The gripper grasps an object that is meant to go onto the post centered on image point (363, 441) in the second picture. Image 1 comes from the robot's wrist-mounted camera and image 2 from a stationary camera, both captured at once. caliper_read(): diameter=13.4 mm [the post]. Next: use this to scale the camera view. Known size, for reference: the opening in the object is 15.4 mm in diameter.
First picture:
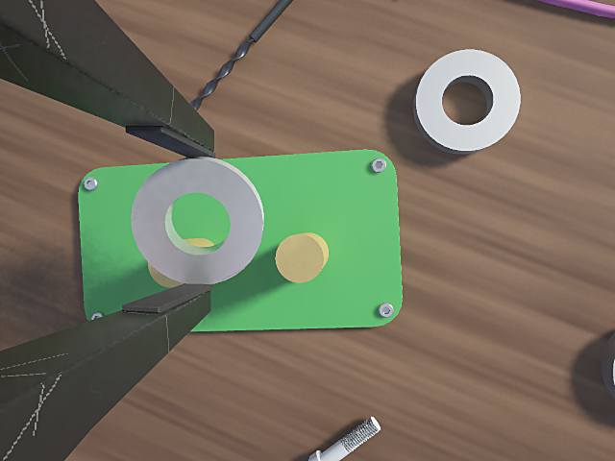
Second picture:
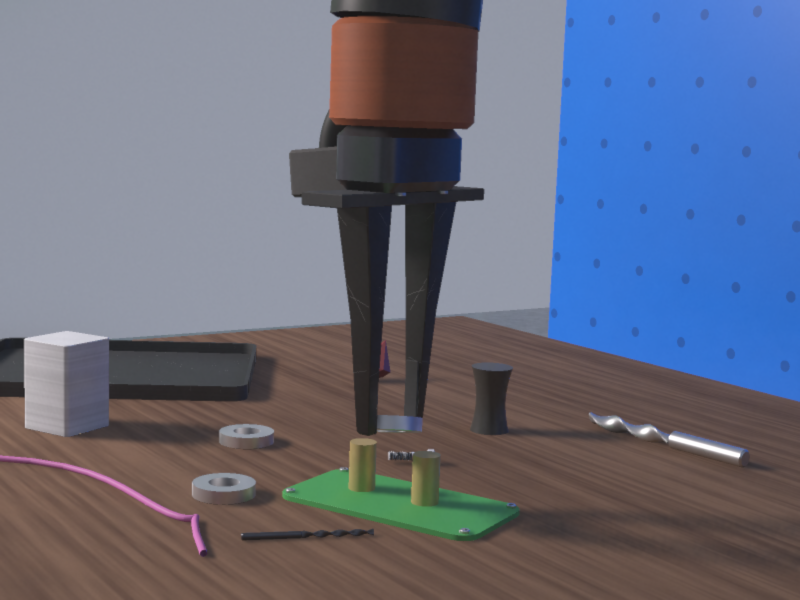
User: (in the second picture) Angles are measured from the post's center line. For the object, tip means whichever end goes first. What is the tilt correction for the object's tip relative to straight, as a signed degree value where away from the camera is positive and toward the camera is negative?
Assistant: +17°

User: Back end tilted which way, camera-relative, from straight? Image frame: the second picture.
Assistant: Away from the camera.

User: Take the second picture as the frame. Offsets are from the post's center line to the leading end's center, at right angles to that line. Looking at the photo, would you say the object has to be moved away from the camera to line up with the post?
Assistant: Yes

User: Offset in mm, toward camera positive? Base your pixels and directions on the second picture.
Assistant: 22.4 mm

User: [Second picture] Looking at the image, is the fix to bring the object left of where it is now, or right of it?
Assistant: The fix is to bring it left.

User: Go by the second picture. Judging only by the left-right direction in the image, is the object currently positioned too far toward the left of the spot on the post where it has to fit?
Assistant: No

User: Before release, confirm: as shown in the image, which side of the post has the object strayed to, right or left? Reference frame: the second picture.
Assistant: Right
